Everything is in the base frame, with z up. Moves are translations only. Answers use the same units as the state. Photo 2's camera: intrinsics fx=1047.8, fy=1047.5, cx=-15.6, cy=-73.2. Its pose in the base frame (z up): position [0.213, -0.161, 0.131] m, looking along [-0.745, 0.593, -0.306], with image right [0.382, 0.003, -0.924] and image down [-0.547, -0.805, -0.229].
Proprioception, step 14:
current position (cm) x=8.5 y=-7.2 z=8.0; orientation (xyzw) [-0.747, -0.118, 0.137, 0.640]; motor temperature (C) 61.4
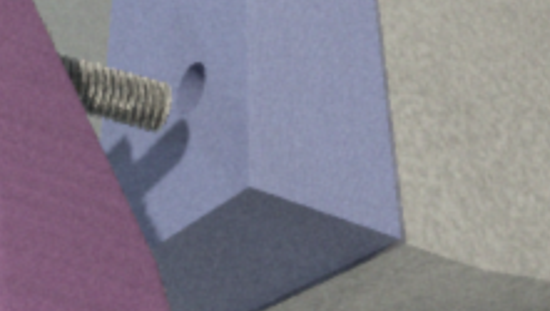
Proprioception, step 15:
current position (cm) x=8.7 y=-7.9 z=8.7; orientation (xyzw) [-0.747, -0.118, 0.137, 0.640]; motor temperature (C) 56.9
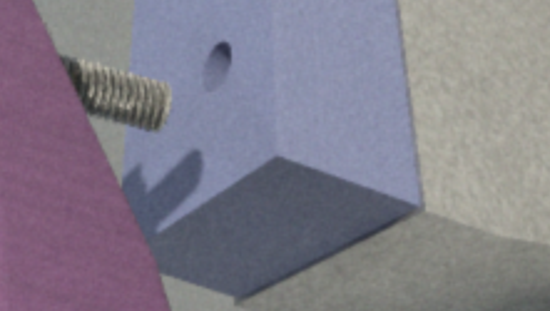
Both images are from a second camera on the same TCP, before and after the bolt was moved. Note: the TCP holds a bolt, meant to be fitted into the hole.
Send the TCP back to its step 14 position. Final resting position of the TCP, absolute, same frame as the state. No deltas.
x=8.5 y=-7.2 z=8.0
